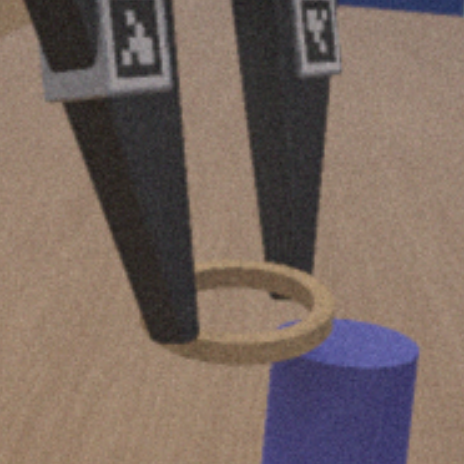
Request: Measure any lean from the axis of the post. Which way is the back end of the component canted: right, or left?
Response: It's canted left.

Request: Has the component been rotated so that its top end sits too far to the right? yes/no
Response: no

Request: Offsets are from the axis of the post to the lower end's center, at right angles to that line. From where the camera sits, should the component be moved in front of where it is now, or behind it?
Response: behind

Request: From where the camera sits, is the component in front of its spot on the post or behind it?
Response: in front

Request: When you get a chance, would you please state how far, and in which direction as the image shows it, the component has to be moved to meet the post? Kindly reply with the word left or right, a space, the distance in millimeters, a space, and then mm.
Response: right 19 mm

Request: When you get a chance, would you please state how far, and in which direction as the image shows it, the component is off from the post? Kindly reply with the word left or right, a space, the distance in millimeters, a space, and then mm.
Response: left 19 mm

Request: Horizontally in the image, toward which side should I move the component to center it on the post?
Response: The right.

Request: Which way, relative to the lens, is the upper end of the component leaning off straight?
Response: Toward the lens

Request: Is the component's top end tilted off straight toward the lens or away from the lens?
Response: Toward the lens, 8.2 degrees.
